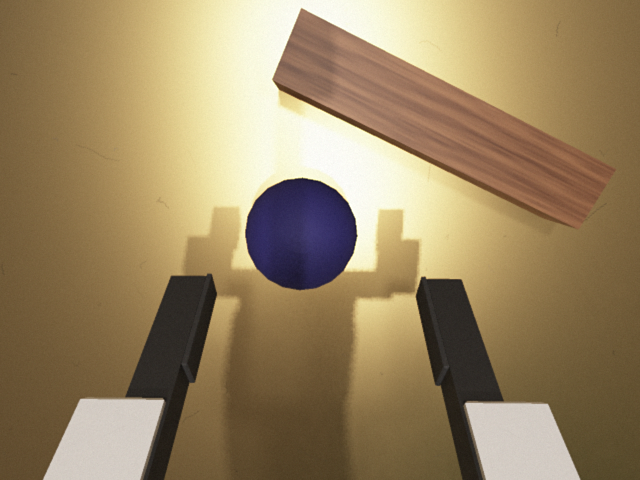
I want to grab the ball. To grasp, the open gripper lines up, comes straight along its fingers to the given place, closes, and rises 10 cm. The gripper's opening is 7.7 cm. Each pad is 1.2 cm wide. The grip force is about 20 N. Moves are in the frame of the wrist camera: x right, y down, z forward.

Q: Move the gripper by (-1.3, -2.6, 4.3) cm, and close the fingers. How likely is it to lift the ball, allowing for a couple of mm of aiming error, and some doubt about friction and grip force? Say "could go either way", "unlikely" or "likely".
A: could go either way

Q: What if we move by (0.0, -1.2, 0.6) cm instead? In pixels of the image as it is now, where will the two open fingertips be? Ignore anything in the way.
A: (218, 252) and (414, 254)

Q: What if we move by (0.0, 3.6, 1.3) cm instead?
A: (223, 367) and (410, 369)

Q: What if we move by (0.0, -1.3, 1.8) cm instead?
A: (226, 247) and (407, 249)

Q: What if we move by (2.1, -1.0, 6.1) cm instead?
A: (285, 251) and (428, 253)

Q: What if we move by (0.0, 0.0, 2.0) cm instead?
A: (227, 278) and (406, 280)

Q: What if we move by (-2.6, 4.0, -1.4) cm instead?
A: (127, 405) and (352, 408)
